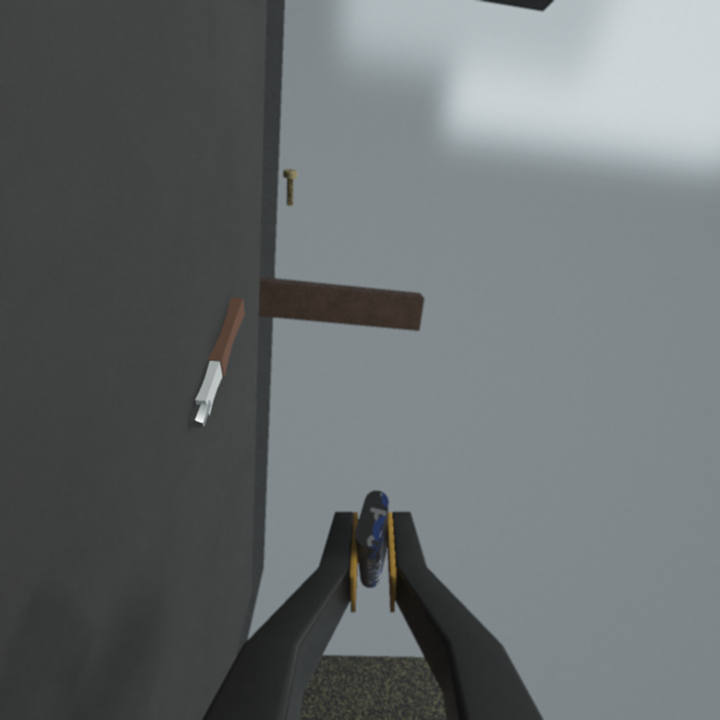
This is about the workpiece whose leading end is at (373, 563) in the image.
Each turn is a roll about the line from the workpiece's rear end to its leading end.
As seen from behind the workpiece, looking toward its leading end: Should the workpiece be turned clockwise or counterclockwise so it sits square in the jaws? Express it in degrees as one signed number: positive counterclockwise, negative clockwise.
15

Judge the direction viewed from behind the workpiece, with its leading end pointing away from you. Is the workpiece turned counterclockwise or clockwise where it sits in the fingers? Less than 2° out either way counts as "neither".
Clockwise
